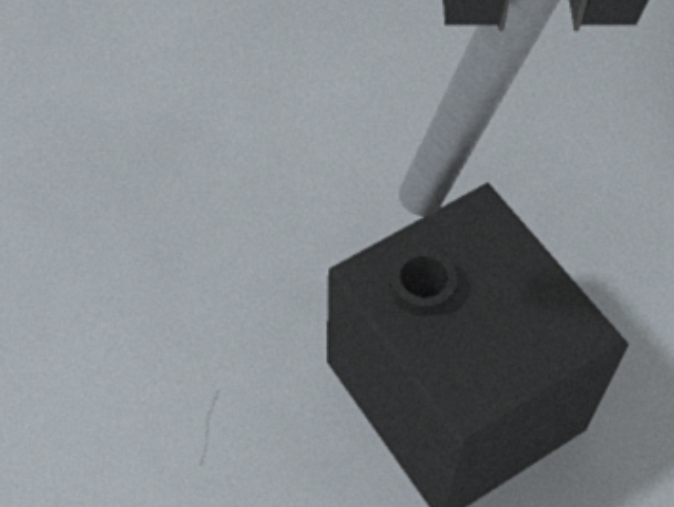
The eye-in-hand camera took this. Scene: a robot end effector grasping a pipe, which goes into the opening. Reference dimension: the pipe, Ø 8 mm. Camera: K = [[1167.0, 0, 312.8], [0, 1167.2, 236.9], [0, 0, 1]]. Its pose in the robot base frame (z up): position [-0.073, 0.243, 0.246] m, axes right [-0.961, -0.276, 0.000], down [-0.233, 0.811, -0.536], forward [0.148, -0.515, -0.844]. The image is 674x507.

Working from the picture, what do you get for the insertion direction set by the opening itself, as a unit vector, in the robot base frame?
[0.00, 0.00, -1.00]
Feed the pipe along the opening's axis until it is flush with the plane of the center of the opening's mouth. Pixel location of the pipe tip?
(409, 280)
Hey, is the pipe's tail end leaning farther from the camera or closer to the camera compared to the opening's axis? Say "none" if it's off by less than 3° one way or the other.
Closer
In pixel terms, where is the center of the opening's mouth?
(424, 276)
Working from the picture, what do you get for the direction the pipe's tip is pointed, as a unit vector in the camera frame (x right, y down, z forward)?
[-0.13, 0.38, 0.92]
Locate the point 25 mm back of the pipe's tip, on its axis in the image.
(455, 129)
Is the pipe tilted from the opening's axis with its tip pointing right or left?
Left
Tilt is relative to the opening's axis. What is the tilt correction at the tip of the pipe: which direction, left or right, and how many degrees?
Right, 9°
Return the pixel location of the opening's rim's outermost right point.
(447, 280)
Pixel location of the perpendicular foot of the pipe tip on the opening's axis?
(437, 191)
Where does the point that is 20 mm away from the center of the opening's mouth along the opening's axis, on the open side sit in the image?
(432, 221)
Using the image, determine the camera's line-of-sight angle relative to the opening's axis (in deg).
31
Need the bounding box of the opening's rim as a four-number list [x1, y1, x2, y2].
[399, 256, 448, 297]
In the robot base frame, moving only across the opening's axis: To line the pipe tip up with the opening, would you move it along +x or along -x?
-x
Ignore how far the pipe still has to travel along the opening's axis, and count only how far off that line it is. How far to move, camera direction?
1.3 mm away from the camera.
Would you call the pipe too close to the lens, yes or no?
Yes
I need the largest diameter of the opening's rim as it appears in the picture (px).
48
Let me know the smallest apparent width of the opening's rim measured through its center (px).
41
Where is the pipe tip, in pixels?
(421, 195)
